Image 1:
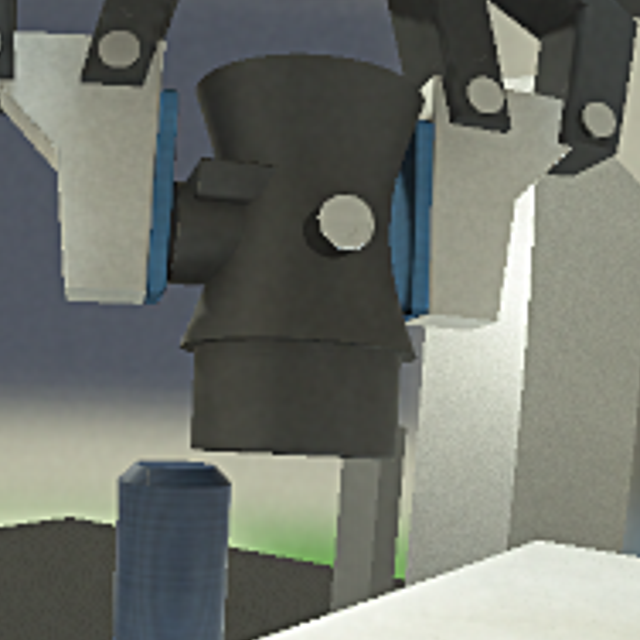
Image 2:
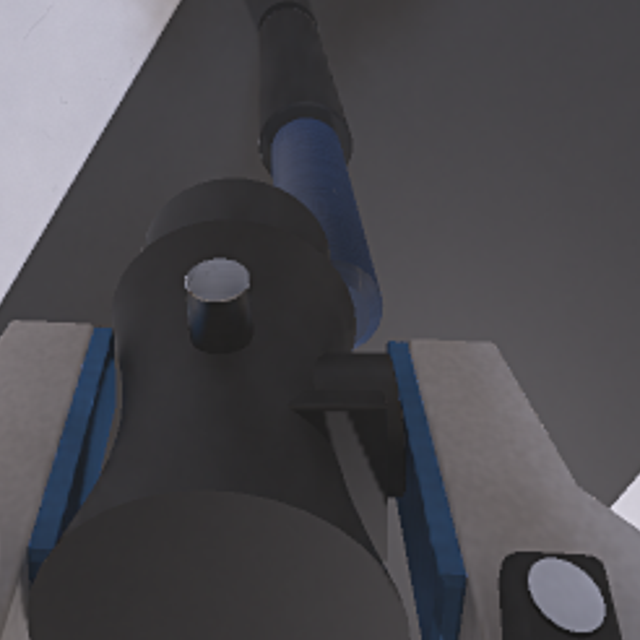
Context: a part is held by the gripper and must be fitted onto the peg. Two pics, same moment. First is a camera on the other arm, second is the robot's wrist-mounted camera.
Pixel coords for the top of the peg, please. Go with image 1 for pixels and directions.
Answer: (175, 464)
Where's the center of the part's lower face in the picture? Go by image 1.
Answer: (293, 455)
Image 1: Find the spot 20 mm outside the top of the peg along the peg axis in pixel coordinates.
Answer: (185, 296)
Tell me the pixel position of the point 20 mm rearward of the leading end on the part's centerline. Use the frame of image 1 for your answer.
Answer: (301, 279)
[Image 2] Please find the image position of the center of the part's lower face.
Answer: (236, 260)
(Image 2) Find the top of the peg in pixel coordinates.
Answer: (331, 316)
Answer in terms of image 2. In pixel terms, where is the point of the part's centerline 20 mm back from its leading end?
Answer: (229, 388)
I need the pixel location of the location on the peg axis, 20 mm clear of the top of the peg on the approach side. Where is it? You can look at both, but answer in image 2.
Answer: (350, 438)
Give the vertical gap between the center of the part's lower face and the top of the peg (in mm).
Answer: 2.5
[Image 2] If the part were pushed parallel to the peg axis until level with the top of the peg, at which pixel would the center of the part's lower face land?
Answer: (236, 249)
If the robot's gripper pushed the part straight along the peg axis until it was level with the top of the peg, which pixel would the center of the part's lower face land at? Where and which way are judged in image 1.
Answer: (291, 477)
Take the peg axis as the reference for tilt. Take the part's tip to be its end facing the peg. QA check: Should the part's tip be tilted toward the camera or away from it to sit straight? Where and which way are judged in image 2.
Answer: The tip should be tilted 5° away from the camera.
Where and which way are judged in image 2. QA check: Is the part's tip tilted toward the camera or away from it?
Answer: The tip is tilted 5° toward the camera.
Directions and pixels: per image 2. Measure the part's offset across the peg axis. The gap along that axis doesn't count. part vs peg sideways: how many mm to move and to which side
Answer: 11.6 mm, right
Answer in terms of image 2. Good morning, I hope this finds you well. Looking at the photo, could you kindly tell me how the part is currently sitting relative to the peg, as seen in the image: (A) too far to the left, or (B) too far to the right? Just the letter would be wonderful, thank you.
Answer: A
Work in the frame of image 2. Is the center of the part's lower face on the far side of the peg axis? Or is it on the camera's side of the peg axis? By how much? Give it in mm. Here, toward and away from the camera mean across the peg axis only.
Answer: 9.9 mm to the camera's side
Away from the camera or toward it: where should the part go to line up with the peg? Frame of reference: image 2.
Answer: Away from it
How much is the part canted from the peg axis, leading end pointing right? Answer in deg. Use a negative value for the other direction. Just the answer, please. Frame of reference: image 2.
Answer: 1
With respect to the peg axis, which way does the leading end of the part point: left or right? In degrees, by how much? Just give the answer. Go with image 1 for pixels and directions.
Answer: 1 degree right
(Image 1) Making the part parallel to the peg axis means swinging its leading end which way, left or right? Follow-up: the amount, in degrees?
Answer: 1 degree left
